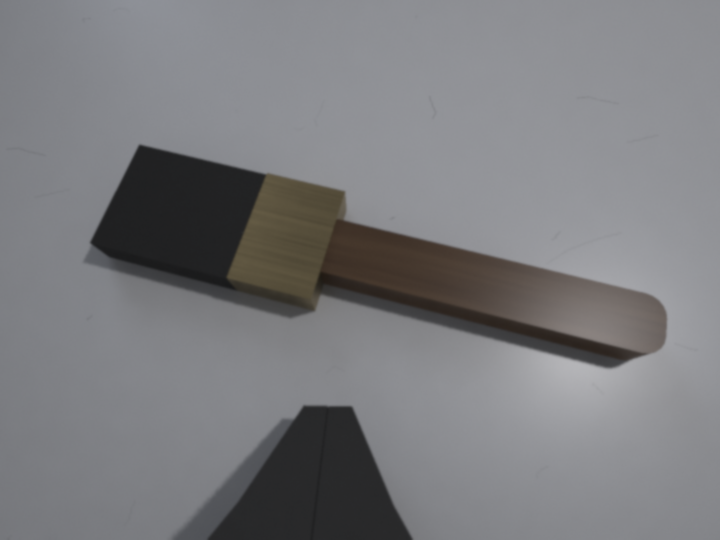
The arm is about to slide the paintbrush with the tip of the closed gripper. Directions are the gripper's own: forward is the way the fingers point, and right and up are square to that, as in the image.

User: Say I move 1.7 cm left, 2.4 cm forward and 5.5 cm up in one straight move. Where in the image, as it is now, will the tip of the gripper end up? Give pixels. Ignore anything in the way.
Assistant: (270, 211)

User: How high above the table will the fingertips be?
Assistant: 2.8 cm

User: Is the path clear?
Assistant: Yes.

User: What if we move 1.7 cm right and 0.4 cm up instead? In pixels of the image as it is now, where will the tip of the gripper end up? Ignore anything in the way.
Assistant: (390, 419)
